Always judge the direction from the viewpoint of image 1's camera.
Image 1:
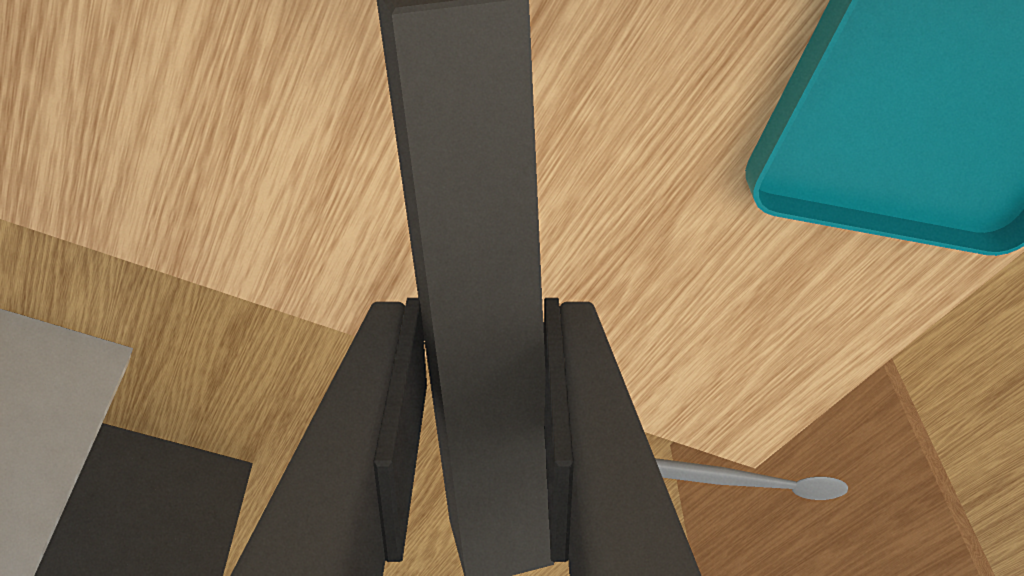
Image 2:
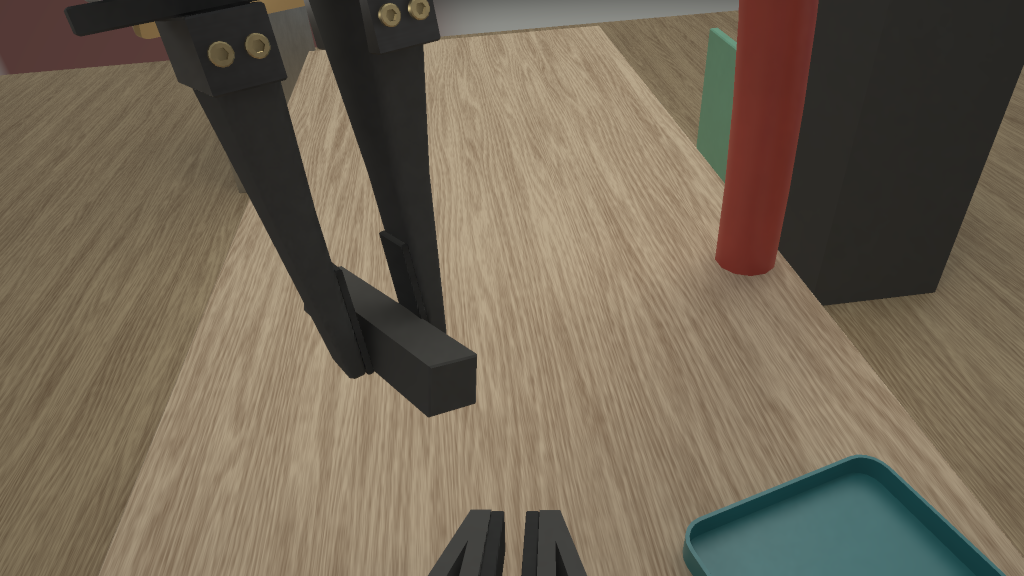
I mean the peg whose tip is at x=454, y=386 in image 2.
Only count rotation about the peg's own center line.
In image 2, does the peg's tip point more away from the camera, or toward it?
Toward

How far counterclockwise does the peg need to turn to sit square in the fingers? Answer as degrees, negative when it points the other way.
-15

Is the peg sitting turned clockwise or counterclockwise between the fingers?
Counterclockwise

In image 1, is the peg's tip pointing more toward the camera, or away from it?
Away
